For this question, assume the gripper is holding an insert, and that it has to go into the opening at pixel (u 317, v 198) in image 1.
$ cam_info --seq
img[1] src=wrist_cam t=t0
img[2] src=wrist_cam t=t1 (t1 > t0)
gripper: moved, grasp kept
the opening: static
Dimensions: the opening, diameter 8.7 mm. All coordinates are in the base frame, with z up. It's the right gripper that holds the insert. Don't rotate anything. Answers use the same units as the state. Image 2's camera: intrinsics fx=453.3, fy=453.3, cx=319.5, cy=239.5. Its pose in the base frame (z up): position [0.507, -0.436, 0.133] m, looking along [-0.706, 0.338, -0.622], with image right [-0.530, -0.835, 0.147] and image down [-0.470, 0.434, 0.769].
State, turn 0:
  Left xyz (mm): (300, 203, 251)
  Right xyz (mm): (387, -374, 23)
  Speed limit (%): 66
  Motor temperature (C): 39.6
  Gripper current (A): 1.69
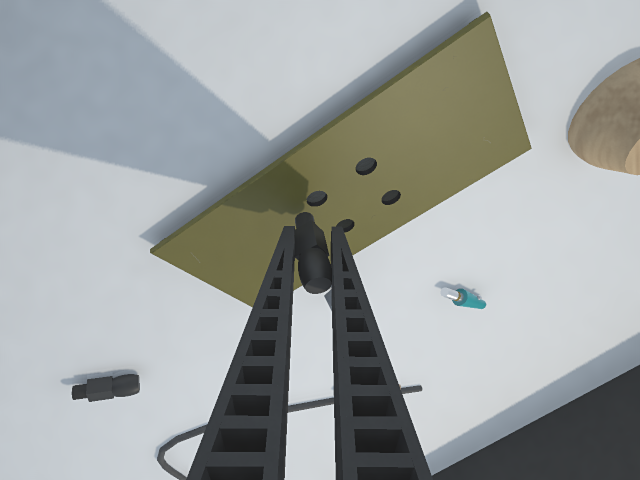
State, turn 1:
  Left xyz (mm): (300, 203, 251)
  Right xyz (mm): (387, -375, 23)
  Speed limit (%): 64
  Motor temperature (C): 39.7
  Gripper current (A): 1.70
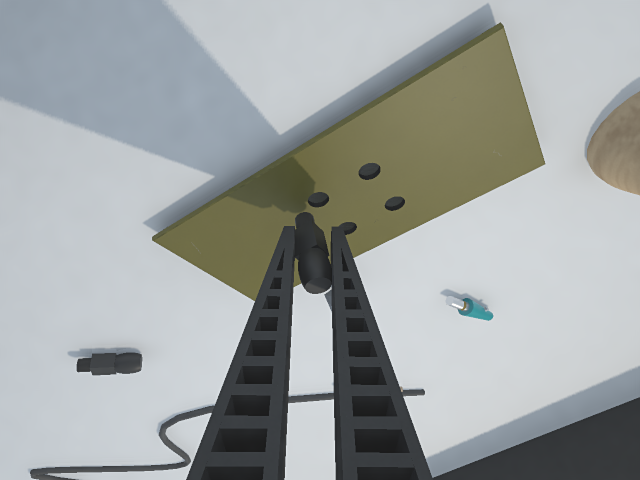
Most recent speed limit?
64%
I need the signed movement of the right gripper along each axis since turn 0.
(0, -1, 0)
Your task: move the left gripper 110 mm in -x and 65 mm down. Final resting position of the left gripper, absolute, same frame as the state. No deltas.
(190, 203, 186)
